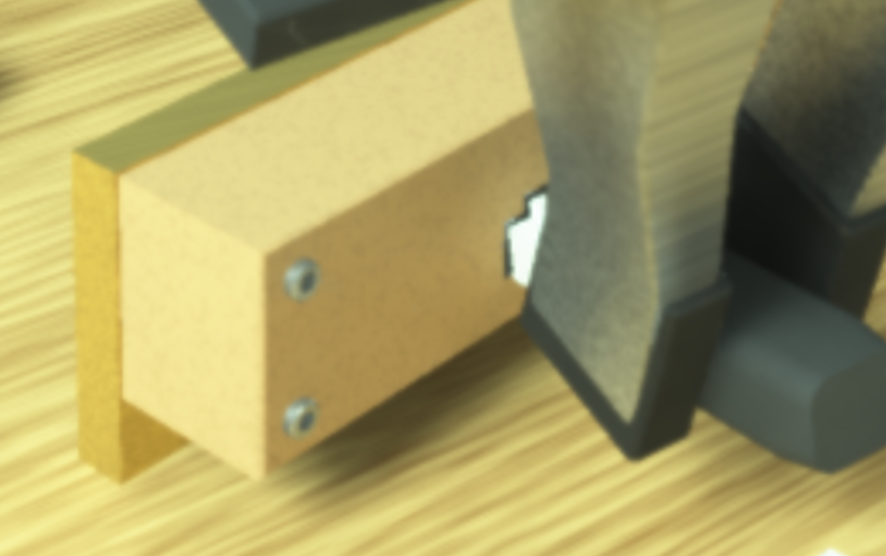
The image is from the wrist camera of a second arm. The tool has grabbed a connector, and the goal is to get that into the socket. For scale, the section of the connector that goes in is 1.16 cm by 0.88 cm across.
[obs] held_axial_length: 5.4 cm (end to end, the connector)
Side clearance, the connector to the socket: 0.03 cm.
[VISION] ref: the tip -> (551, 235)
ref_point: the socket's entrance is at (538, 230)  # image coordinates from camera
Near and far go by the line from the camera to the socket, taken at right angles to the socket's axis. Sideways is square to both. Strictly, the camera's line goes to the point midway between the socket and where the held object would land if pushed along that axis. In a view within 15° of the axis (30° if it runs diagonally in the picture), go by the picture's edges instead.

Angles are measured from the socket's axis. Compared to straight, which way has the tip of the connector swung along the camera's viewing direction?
Away from the camera

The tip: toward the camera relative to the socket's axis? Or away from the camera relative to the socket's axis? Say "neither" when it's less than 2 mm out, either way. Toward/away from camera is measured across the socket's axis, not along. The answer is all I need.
neither
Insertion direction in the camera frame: [-0.76, -0.25, 0.60]
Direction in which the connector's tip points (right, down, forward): [-0.56, -0.16, 0.81]
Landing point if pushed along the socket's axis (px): (537, 229)
